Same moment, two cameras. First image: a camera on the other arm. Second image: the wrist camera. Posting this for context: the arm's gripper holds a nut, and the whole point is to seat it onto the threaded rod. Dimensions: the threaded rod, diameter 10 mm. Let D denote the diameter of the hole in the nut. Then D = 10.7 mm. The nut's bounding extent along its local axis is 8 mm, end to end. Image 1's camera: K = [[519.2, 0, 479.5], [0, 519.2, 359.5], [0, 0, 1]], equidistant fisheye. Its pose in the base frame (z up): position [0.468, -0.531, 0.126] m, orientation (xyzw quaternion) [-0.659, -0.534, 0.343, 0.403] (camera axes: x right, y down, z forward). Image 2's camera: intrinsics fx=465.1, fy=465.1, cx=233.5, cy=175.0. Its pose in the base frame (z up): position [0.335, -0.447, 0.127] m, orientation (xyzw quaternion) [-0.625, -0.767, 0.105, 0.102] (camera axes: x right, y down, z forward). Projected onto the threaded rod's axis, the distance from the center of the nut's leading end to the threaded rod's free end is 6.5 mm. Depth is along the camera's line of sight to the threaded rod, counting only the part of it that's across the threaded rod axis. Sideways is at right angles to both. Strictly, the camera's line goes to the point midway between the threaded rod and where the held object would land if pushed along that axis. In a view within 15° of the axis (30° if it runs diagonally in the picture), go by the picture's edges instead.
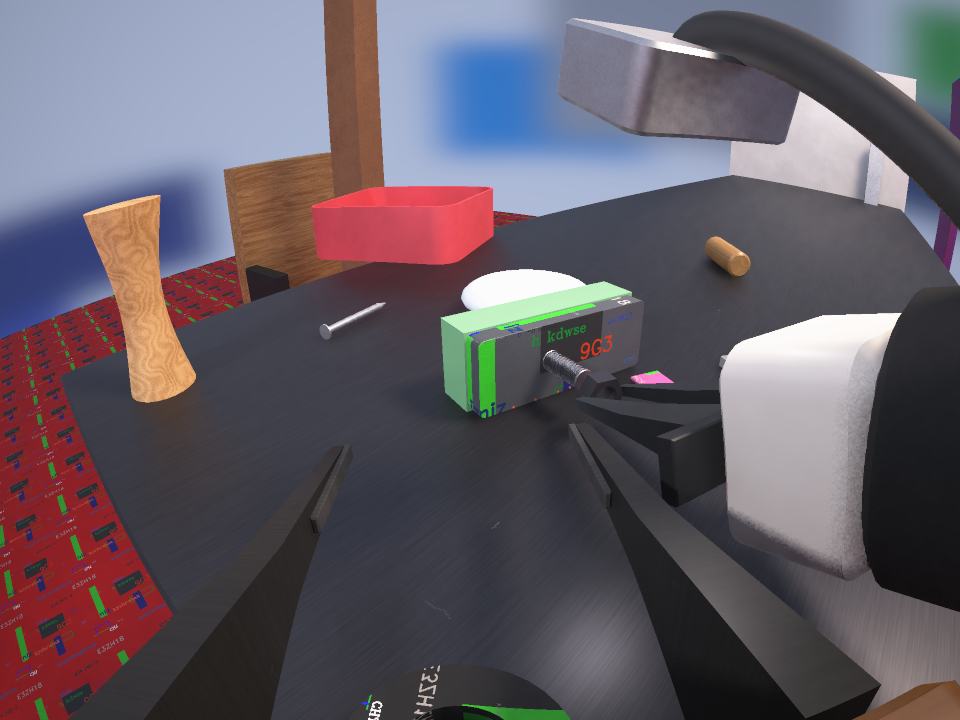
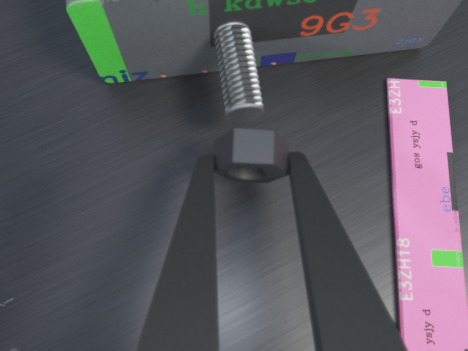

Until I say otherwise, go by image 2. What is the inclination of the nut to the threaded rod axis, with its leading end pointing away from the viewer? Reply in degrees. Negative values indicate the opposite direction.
+1

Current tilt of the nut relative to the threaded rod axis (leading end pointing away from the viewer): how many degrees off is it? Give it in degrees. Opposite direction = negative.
+1

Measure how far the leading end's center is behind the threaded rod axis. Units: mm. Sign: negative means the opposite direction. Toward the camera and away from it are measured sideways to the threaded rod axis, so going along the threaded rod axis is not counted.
+2

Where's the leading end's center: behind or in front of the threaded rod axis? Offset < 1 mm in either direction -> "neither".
Behind

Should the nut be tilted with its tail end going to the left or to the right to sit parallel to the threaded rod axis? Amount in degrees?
Right, 10°

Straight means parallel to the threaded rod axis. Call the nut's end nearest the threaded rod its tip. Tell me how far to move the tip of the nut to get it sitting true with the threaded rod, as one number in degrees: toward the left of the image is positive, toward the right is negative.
10°

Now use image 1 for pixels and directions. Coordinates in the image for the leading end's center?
(595, 388)

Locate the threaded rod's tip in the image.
(583, 380)

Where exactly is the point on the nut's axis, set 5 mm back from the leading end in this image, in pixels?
(601, 394)

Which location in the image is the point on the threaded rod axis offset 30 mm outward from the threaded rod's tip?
(633, 410)

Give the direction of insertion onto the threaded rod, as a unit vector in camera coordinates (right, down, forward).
[-0.51, -0.37, 0.78]

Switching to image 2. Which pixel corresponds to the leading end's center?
(251, 140)

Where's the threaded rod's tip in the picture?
(245, 114)

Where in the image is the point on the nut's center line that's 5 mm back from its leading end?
(251, 159)

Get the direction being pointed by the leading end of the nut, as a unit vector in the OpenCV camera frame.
[0.04, -0.96, 0.29]

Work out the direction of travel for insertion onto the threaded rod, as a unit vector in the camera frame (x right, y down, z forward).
[-0.14, -0.95, 0.28]

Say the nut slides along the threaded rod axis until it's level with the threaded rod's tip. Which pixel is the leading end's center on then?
(248, 116)

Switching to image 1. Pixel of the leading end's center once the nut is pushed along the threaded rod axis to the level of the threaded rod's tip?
(585, 382)

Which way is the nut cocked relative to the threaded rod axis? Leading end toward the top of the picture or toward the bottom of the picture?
Up

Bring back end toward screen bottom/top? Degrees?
Toward screen top, 7°
